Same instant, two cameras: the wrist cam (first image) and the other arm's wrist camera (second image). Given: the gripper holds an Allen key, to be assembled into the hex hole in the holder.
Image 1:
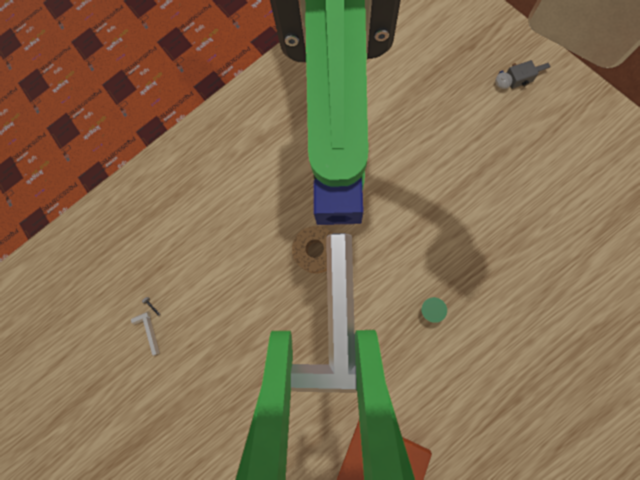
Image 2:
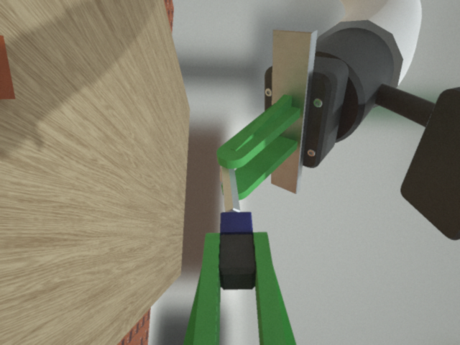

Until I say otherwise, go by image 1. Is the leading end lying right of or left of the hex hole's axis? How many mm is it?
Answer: 0 mm
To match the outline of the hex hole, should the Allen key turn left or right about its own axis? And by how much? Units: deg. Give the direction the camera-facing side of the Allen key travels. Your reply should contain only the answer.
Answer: Right, 5°
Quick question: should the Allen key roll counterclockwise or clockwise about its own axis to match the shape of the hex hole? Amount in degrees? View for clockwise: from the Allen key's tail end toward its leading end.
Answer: Clockwise, 5°
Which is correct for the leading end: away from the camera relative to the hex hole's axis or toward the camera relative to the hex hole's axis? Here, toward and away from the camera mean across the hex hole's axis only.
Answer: Away
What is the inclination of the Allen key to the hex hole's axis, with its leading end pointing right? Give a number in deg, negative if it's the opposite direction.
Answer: 0
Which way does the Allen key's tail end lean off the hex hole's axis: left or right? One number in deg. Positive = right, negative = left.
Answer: 0
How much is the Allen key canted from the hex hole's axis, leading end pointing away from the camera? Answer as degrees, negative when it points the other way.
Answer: -4
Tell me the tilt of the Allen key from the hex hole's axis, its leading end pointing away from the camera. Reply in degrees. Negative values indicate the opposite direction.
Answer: -4
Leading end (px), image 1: (339, 235)
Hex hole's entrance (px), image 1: (338, 218)
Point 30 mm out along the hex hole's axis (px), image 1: (341, 335)
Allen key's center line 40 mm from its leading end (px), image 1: (342, 391)
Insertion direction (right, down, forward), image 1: [-0.01, -0.98, 0.22]
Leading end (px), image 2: (232, 214)
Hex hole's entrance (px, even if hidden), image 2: (236, 222)
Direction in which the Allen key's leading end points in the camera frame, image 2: [0.08, 0.63, -0.77]
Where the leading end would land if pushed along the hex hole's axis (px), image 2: (233, 223)
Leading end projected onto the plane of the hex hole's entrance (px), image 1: (338, 220)
